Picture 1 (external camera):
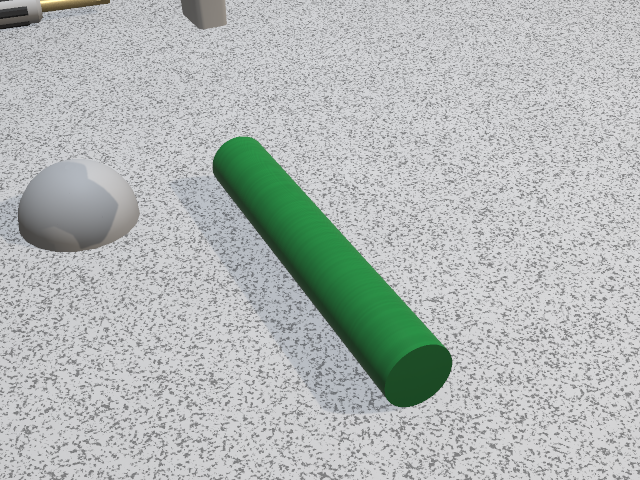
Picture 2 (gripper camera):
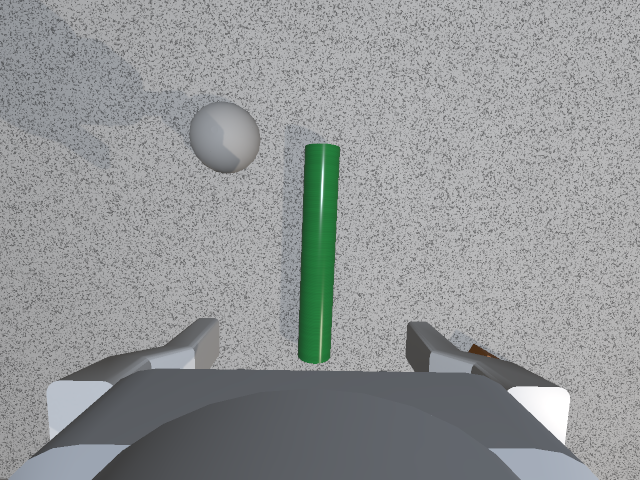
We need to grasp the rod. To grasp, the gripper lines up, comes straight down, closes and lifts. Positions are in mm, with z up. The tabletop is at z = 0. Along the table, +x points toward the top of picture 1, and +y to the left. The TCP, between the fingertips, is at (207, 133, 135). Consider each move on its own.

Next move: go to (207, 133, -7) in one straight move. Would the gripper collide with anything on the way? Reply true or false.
true

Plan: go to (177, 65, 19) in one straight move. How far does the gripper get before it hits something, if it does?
About 128 mm

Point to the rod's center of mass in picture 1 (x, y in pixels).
(314, 251)

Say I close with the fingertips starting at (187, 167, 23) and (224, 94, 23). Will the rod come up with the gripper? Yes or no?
No

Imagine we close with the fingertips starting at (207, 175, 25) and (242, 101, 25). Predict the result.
It slips out of the fingers as they lift.

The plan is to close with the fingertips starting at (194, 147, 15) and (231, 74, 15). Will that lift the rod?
Yes

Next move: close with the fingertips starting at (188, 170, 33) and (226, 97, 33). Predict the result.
The fingers miss it, and close on air.

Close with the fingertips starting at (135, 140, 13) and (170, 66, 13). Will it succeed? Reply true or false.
true
